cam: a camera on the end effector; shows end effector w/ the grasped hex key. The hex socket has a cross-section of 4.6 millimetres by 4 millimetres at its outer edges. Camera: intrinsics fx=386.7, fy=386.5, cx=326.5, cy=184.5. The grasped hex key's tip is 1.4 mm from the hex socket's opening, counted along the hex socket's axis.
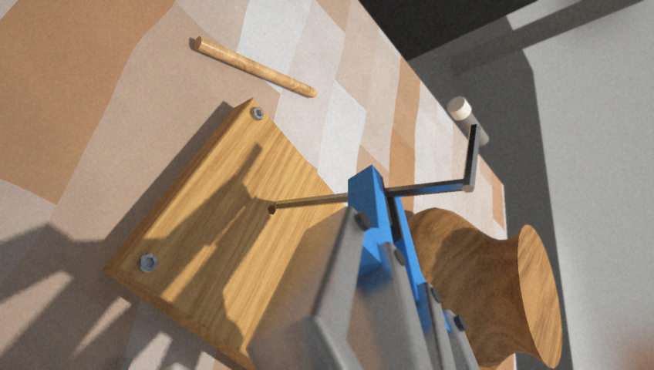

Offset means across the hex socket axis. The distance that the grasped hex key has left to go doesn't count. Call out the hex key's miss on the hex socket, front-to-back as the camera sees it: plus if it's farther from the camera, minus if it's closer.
+2.8 mm
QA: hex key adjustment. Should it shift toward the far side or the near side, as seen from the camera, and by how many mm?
Near side, 2.8 mm
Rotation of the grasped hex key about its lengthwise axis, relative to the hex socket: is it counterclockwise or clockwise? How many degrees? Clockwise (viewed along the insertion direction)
Hard to tell from this view: probably between 23 deg clockwise and 10 deg counterclockwise. I'd look again from closer, or from another side.
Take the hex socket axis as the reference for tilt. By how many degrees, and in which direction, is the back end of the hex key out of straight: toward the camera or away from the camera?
5°, away from the camera
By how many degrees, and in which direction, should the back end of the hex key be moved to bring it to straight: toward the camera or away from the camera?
5°, toward the camera
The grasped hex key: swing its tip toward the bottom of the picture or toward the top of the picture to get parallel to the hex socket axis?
Down
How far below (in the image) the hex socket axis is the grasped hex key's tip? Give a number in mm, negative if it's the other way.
-1.1
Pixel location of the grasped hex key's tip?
(278, 205)
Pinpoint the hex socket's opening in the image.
(271, 209)
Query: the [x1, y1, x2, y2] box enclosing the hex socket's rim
[267, 204, 275, 214]
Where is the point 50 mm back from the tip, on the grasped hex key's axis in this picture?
(388, 193)
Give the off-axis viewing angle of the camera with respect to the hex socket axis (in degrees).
43 deg
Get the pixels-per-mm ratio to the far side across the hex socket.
1.8
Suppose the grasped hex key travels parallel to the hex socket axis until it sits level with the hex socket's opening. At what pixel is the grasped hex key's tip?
(275, 205)
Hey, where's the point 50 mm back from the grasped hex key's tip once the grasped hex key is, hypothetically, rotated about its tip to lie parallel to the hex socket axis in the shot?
(378, 178)
